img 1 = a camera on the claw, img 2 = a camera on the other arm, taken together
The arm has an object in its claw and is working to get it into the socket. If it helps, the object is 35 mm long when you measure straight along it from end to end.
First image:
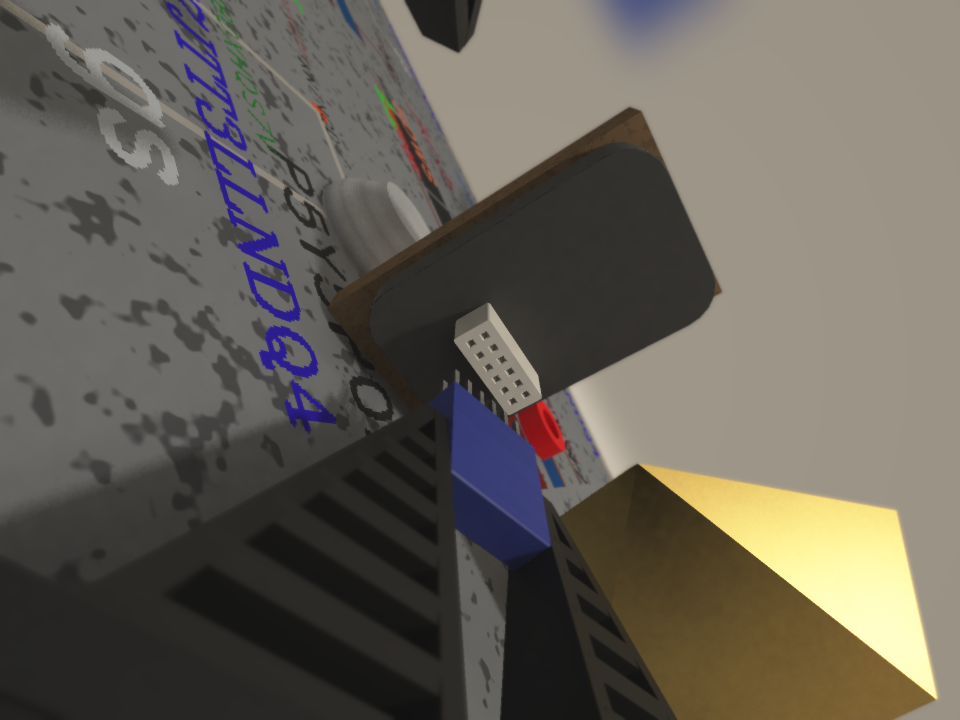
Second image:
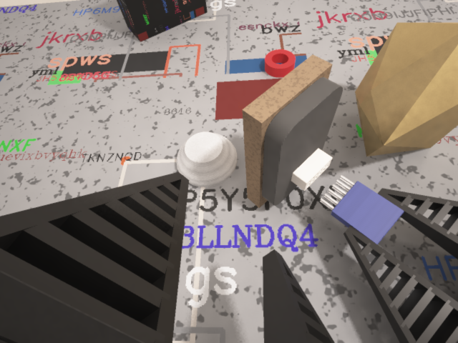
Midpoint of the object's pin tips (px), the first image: (480, 403)
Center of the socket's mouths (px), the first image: (499, 369)
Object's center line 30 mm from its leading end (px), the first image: (483, 503)
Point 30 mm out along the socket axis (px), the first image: (503, 455)
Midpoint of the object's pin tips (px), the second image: (330, 188)
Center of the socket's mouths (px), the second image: (318, 174)
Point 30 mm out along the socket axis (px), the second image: (366, 208)
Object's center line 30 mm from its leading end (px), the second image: (380, 223)
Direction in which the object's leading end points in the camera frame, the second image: [-0.69, -0.57, 0.45]
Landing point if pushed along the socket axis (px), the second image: (316, 178)
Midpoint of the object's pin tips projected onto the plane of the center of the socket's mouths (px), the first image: (480, 380)
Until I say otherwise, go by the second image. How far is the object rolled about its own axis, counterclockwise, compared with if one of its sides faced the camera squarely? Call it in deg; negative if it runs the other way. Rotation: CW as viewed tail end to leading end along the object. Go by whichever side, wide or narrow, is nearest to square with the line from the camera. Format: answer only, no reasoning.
-18
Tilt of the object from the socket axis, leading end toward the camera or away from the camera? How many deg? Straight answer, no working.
Away, 1 degree
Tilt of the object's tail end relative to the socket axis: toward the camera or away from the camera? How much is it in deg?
Toward, 1 degree
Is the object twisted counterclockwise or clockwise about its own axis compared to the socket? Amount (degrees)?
Counterclockwise, 13 degrees
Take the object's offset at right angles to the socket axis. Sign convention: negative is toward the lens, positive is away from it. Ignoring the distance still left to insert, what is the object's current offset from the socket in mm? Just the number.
4.2
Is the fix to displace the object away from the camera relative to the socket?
No
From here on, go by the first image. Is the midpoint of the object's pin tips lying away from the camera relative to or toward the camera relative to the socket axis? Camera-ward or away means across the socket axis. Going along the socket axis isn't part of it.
Away
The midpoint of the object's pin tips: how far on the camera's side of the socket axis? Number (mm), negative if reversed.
-2.5
